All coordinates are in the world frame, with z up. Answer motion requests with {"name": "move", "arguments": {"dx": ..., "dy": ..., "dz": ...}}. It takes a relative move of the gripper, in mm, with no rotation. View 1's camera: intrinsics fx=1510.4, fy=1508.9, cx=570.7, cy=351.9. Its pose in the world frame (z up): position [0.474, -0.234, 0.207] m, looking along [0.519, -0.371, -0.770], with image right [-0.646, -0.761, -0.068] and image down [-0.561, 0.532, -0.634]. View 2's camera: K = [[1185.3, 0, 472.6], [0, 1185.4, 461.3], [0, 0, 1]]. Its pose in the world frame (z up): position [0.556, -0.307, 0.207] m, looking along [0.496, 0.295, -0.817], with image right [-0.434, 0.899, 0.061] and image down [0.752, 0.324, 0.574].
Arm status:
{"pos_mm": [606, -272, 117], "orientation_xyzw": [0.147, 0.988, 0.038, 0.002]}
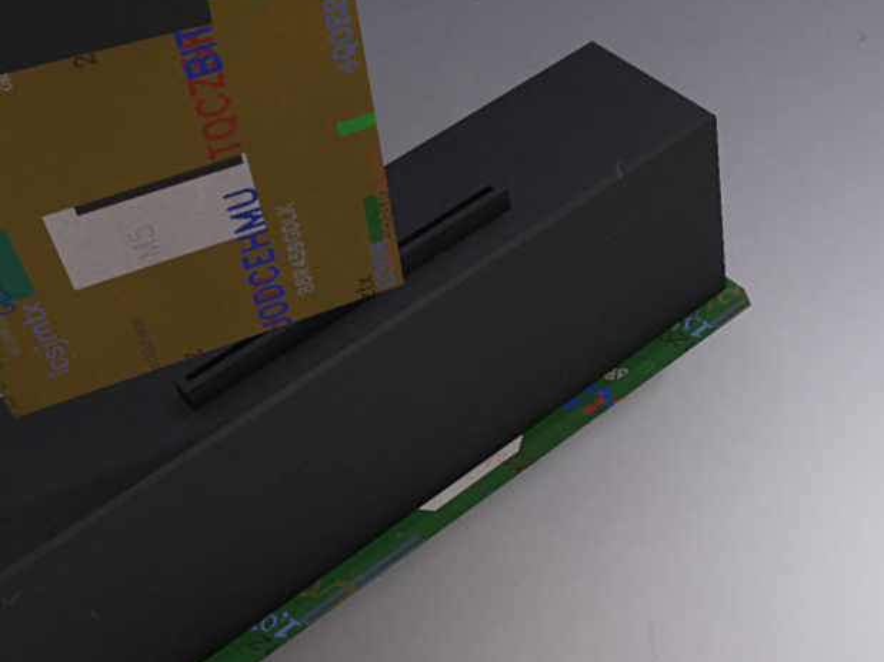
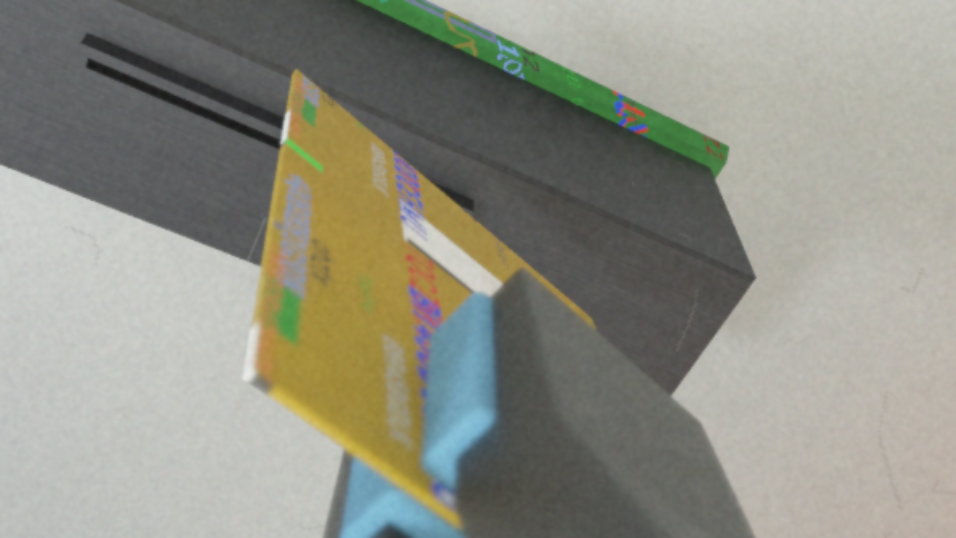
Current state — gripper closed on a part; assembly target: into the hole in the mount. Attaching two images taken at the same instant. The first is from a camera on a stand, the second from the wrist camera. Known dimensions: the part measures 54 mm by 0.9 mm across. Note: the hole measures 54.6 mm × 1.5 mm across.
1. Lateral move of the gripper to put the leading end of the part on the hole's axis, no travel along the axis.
{"name": "move", "arguments": {"dx": 5, "dy": -23, "dz": 0}}
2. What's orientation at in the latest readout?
[0.147, 0.988, 0.038, 0.002]
